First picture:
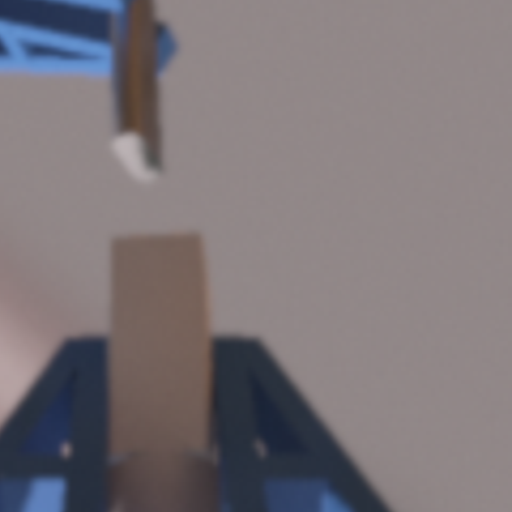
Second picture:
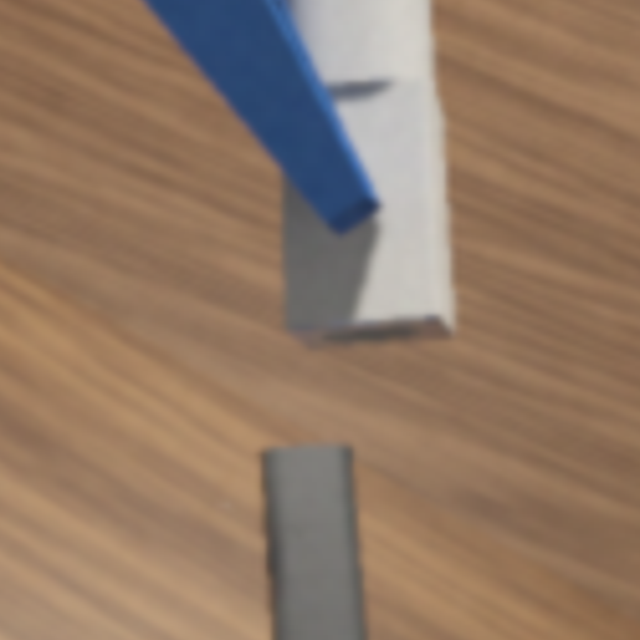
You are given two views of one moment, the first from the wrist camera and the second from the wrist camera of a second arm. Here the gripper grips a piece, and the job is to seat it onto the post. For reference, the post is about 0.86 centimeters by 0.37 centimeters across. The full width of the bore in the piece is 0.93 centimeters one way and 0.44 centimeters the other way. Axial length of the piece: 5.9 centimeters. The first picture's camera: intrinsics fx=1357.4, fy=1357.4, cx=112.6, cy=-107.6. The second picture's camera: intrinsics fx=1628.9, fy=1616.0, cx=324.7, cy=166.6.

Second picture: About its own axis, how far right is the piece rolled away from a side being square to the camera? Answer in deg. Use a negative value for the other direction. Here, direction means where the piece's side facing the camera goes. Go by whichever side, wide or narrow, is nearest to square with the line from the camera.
-10
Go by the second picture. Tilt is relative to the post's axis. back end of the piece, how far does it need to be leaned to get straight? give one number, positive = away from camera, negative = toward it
+3°
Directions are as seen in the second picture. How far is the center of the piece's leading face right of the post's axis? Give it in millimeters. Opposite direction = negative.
+7
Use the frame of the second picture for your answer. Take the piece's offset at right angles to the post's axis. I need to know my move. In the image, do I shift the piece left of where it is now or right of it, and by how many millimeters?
Left of it, 7 mm
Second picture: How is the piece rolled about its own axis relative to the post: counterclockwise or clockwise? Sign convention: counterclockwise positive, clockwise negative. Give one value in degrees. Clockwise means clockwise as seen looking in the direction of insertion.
-19
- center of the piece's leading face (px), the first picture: x=162, y=270
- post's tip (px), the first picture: x=138, y=157
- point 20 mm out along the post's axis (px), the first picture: x=143, y=311
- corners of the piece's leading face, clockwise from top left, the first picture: x=110, y=235, x=202, y=230, x=212, y=303, x=125, y=307
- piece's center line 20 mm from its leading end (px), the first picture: x=165, y=446
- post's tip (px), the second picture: x=305, y=449
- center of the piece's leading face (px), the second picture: x=370, y=335
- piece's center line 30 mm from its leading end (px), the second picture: x=358, y=46
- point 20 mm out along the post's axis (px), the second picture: x=290, y=246
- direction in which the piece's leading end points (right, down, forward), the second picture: [0.03, 0.95, -0.31]
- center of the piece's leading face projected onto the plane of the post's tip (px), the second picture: x=380, y=443
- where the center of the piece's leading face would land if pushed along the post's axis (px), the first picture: x=159, y=193
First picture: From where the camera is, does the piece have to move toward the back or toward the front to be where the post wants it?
front
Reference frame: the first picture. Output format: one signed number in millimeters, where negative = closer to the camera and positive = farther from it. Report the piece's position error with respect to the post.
7
